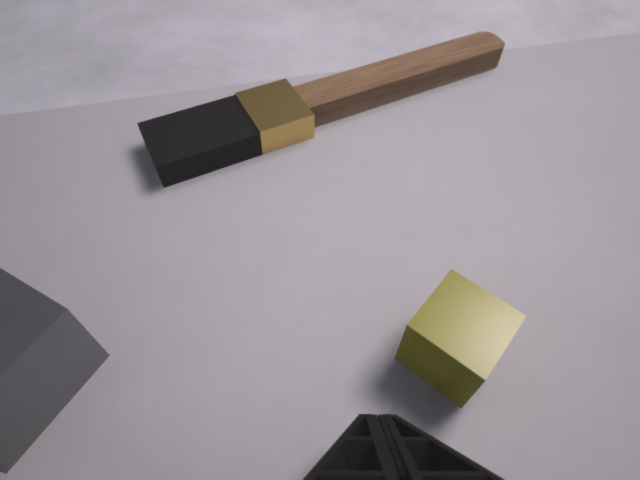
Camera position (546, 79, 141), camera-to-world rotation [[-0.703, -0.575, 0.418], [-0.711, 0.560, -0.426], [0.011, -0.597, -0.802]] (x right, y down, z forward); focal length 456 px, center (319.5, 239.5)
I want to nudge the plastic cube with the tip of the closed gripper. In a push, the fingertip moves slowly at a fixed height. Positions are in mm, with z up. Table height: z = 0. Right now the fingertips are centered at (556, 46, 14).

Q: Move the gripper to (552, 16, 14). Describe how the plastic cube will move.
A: It slides, and turns counterclockwise by about 20° (seen from above).

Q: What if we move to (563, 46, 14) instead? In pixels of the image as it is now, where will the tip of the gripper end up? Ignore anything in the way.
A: (358, 417)

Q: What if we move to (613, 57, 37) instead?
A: (199, 283)

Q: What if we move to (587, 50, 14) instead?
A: (285, 365)

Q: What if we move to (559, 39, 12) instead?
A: (382, 410)

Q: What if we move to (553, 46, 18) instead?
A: (387, 441)
